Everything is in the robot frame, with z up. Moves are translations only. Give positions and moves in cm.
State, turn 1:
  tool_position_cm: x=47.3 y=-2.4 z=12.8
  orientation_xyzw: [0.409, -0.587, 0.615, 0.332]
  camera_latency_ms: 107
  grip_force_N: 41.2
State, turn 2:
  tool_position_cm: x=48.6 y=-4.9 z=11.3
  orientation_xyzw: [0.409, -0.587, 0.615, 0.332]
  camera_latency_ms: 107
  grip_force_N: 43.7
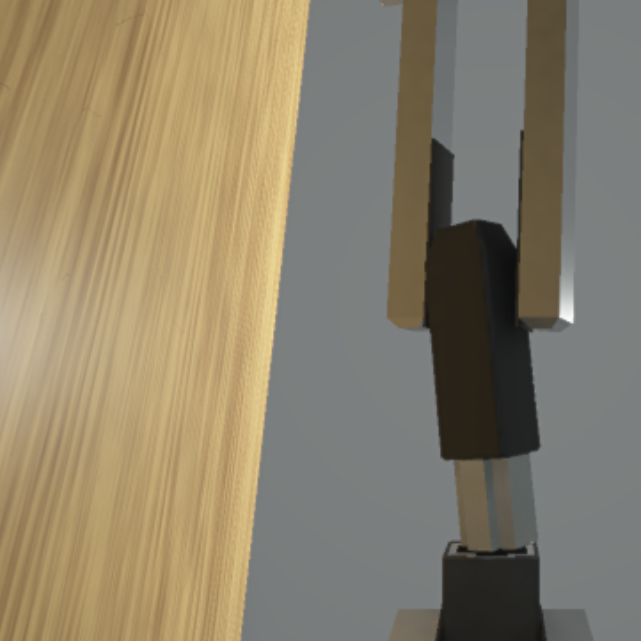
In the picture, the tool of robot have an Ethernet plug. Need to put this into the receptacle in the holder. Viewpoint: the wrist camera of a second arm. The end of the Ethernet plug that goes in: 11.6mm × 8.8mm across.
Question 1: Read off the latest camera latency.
107 ms
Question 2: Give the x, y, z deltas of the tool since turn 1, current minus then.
x=1.3 y=-2.5 z=-1.5
